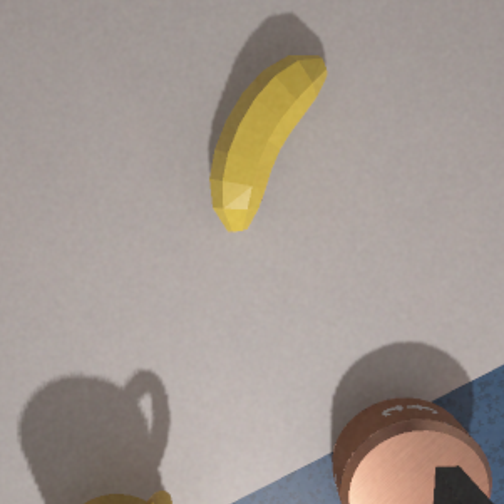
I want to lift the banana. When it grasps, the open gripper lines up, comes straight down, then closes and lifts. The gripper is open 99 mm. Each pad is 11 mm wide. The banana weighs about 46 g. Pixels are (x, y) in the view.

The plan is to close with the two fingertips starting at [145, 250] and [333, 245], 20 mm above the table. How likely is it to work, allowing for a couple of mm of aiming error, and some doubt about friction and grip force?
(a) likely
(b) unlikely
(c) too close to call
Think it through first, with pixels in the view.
Way in: clear.
Between the pads: nothing. They close 14 mm to the side of it.
Answer: b
